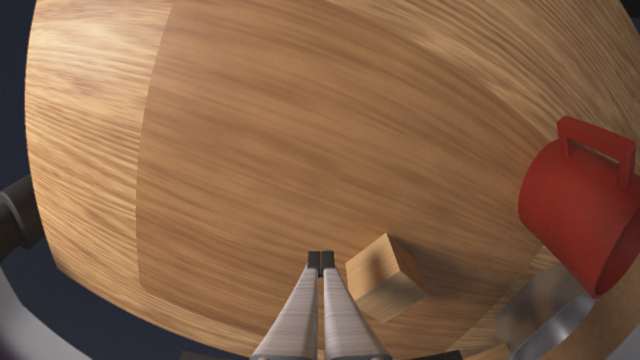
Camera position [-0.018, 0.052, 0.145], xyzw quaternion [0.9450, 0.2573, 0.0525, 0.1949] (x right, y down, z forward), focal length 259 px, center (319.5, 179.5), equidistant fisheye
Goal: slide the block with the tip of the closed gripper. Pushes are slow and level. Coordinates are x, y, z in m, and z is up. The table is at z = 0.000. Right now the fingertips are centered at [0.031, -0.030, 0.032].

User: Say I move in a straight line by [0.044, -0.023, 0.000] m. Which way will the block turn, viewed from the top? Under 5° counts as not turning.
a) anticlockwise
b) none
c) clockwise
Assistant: a

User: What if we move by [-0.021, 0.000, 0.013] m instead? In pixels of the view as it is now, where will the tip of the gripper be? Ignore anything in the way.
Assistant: [284, 255]

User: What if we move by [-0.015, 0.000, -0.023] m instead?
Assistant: [300, 222]

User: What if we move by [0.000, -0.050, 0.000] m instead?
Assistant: [283, 302]

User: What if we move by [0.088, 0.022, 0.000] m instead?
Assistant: [449, 278]
